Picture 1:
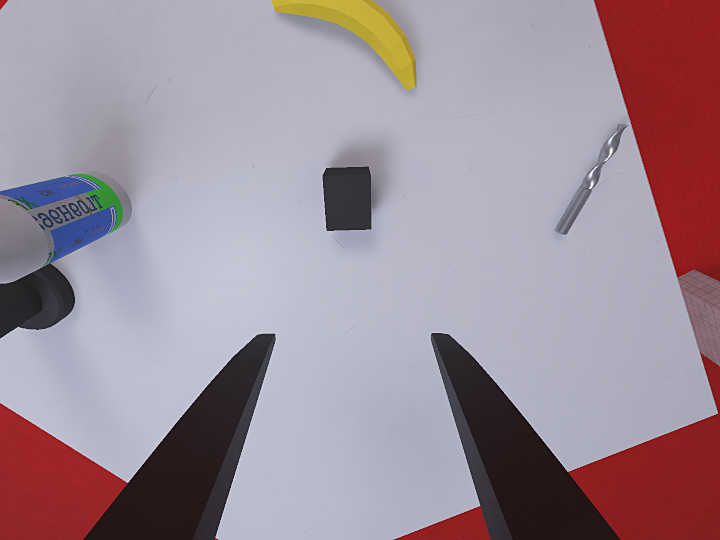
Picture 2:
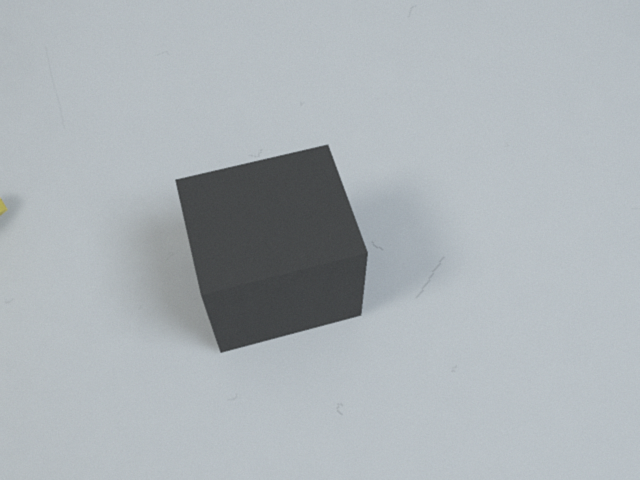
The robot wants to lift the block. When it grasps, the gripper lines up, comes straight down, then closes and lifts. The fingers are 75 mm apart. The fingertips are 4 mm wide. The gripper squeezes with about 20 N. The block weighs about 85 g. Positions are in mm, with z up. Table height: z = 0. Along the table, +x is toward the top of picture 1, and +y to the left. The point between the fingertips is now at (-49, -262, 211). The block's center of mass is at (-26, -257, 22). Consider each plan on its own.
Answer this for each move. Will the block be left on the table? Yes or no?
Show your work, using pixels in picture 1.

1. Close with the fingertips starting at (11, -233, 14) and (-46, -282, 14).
Open fingertips: (322, 155) and (373, 215)
Their height above the table: 14 mm
Way in: a finger hits the block at (371, 227).
Answer: Yes

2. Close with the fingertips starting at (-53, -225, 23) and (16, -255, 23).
Open fingertips: (316, 225) and (345, 151)
Their height above the table: 23 mm
Way in: clear.
The fingers overlap it by 22 mm from their tips.
They meet a corner or a slope.
That's too steep for friction to hold.
Answer: Yes

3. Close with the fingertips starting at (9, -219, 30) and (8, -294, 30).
Open fingertips: (305, 161) and (388, 161)
Their height above the table: 30 mm
Way in: clear.
Between the pads: nothing. They close 7 mm to the side of it.
Answer: Yes

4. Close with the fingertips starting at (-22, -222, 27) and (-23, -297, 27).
Open fingertips: (310, 194) and (389, 194)
Their height above the table: 27 mm
Way in: clear.
The fingers overlap it by 18 mm from their tips.
Width at the pads: 41 mm
Once gripped, the pads press on it head-on.
Weight: about 85 g
Center of mass: (348, 197), 4 mm horizontally from the middle of where it's gripped
The pads can hold that.
Answer: No

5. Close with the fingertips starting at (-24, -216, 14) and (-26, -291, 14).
Open fingertips: (306, 193) and (382, 195)
Their height above the table: 14 mm
Way in: clear.
The fingers overlap it by 31 mm from their tips.
Width at the pads: 41 mm
Once gripped, the pads press on it head-on.
Weight: about 85 g
Center of mass: (348, 197), 2 mm horizontally from the middle of where it's gripped
The pads can hold that.
Answer: No
